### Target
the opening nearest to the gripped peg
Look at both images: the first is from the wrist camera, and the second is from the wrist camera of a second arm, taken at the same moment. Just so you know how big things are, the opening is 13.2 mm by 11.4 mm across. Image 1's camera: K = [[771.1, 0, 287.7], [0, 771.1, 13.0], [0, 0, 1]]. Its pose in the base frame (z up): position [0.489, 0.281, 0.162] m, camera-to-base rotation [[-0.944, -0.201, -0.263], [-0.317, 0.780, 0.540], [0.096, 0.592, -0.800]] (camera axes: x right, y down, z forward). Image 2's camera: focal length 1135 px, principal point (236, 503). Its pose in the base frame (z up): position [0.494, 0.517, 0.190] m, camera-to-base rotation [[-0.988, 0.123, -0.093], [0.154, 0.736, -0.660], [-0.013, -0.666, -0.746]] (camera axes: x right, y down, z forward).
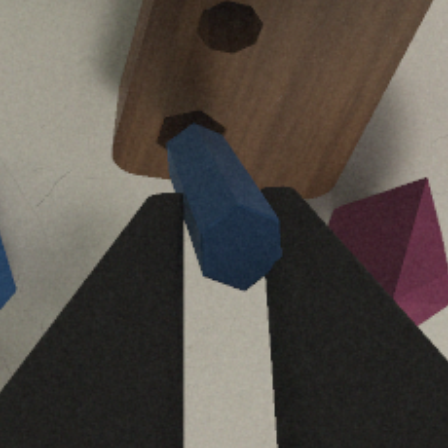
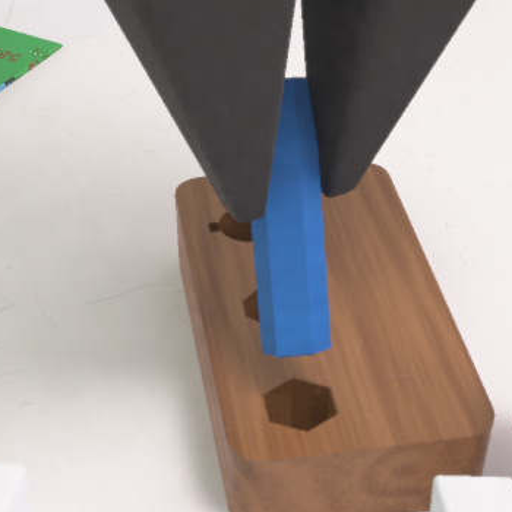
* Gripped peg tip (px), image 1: (196, 154)
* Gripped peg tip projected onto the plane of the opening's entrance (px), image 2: (295, 387)
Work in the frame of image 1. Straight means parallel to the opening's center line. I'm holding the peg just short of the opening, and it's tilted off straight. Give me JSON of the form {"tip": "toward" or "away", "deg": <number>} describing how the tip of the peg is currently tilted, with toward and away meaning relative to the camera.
{"tip": "away", "deg": 31}
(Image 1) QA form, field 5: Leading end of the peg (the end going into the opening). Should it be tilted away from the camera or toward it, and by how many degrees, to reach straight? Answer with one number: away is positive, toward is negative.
-31°
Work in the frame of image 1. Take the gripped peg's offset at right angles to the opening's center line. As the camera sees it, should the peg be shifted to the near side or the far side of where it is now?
the far side
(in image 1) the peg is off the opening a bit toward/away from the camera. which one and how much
toward, 4 mm
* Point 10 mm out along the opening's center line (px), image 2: (301, 357)
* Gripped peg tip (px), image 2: (296, 351)
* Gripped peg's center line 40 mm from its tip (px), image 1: (239, 242)
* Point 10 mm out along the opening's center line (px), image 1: (190, 177)
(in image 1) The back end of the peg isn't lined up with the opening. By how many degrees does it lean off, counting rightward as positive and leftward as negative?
+7°
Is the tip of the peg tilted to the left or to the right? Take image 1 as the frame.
The tip is tilted to the left.
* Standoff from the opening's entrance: 8 mm
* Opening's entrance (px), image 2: (299, 403)
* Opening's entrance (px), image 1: (190, 136)
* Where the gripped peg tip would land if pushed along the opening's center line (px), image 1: (195, 121)
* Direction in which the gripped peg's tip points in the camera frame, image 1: [-0.25, -0.10, 0.96]
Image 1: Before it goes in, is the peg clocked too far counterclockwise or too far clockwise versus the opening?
counterclockwise
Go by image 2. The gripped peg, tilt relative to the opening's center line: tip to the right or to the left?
Right
